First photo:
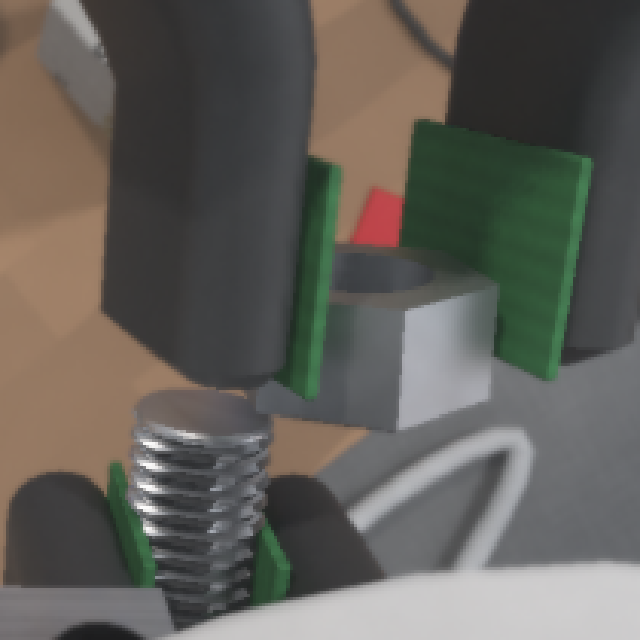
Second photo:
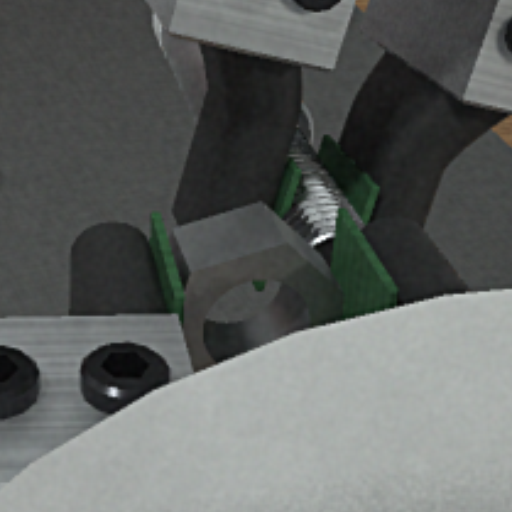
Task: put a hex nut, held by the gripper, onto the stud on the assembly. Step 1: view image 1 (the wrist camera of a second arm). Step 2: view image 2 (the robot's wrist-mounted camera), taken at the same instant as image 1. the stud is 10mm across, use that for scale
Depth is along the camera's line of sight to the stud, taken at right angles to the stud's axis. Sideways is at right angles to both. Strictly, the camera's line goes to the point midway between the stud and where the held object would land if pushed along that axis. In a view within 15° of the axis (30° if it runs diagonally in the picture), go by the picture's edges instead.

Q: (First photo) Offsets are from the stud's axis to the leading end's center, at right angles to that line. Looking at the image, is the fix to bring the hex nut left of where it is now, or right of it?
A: The fix is to bring it left.
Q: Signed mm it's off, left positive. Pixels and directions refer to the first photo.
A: -9.7 mm
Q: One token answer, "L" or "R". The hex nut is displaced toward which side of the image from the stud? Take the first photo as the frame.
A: R
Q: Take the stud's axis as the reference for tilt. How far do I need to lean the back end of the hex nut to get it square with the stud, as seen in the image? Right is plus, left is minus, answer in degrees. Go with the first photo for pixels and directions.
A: 4°
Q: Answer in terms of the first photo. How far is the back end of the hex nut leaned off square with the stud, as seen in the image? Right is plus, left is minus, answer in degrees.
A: -4°
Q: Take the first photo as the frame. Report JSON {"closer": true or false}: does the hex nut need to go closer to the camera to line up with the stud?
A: {"closer": true}
